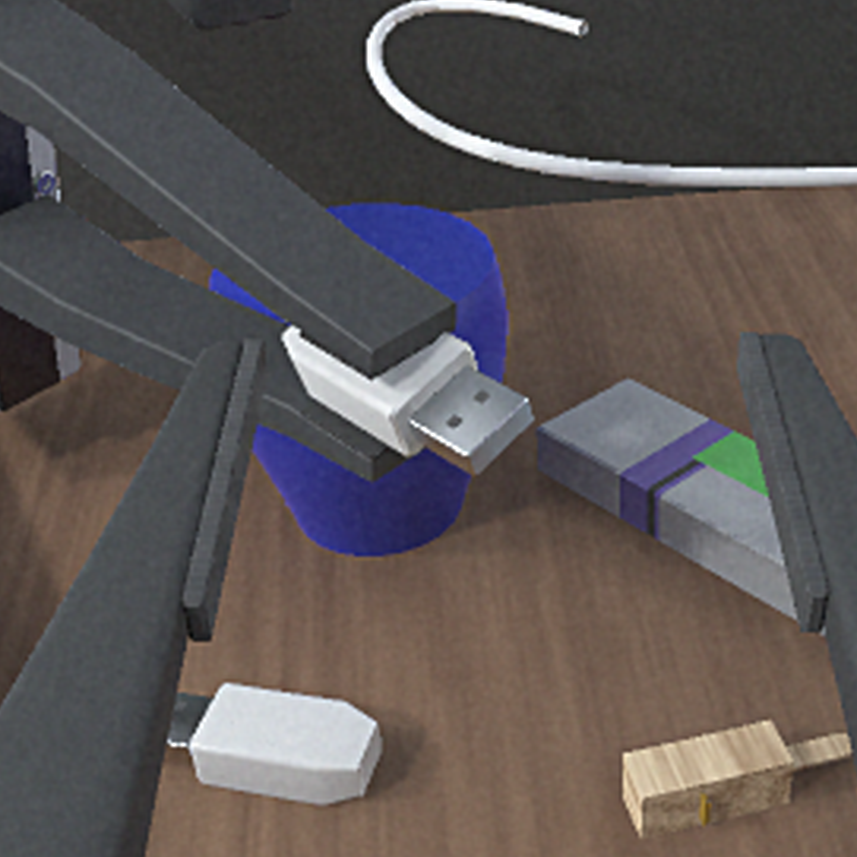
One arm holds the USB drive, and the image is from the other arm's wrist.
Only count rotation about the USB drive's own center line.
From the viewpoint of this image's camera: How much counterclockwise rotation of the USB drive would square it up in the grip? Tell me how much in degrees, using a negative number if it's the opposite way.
-17.7
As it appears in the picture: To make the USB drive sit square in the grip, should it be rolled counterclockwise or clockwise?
Clockwise
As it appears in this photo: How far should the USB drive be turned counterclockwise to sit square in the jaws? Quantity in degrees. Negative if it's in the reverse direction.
-17.7
